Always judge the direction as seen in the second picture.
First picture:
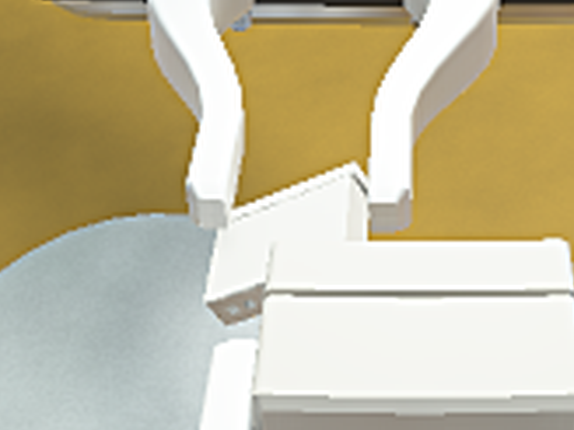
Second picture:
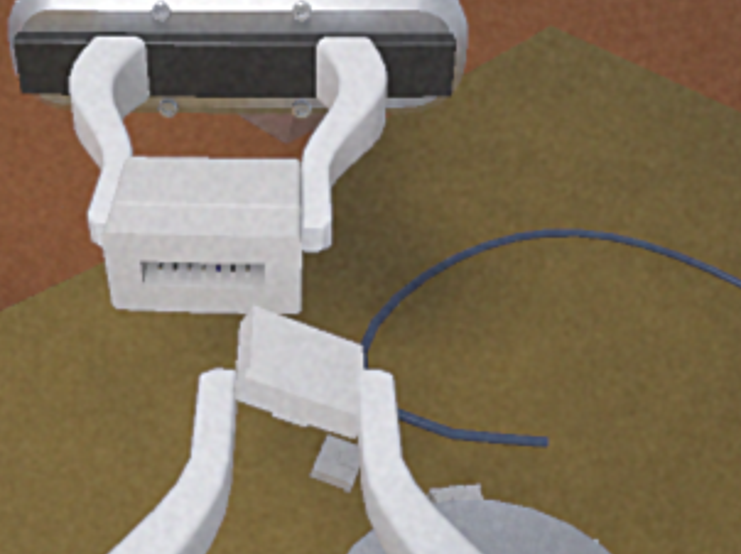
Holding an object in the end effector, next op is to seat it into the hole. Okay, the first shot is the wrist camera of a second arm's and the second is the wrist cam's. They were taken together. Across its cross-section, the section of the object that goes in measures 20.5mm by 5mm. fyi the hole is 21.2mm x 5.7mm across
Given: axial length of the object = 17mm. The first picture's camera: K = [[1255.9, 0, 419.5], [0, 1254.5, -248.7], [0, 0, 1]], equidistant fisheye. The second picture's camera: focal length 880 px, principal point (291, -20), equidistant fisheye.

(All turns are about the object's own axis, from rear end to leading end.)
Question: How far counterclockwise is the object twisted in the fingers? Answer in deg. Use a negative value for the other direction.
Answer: -28.6

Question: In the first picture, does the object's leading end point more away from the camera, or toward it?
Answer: toward
